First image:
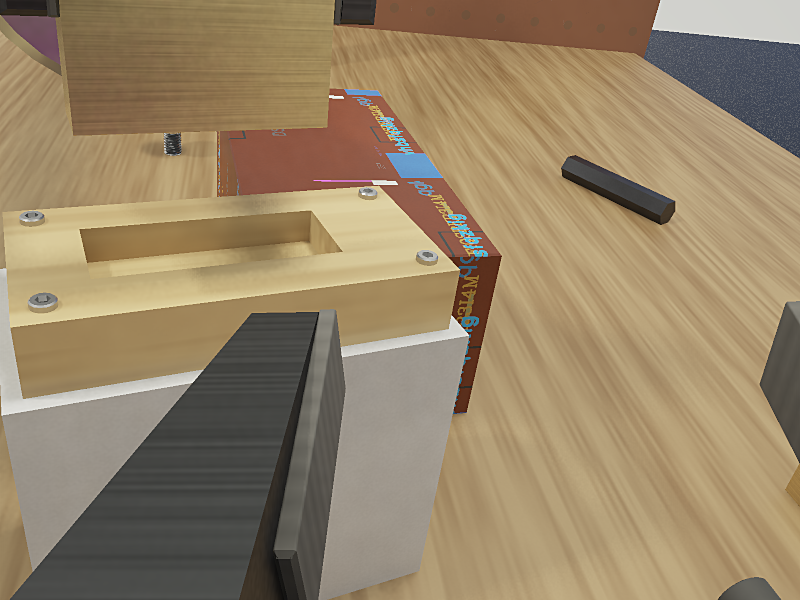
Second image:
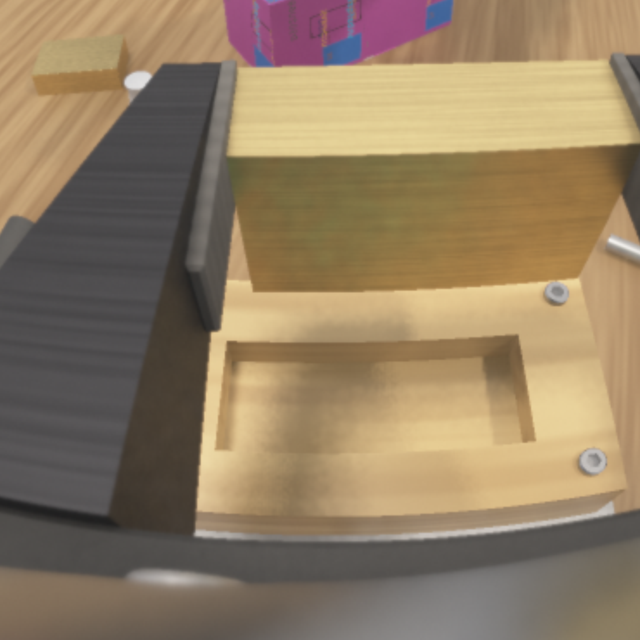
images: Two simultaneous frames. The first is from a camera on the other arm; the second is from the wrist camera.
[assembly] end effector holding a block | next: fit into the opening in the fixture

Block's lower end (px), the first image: (200, 120)
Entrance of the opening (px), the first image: (213, 240)
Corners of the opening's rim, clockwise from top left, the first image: (79, 229), (311, 210), (343, 251), (90, 279)
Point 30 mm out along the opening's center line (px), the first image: (212, 103)
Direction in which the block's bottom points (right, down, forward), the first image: [-0.11, 0.87, 0.48]
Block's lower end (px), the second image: (416, 248)
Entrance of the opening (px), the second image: (376, 395)
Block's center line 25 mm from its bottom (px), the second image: (435, 123)
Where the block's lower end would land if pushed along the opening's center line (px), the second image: (399, 347)
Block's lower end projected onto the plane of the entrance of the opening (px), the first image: (202, 263)
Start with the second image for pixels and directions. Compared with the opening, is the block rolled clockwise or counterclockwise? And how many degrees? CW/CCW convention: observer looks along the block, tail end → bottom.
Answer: 0°
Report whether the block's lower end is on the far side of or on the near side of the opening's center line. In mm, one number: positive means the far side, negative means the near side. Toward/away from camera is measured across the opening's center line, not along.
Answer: 10
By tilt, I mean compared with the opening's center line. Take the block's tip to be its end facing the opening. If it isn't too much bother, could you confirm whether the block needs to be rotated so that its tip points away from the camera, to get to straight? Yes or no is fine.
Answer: No
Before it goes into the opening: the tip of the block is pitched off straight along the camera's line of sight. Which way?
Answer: Away from the lens
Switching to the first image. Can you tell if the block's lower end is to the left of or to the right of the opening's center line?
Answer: Left
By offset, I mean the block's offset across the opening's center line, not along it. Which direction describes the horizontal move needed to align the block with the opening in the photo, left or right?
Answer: Right
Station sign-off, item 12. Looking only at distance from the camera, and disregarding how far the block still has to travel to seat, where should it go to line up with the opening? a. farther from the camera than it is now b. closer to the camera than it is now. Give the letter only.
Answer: a
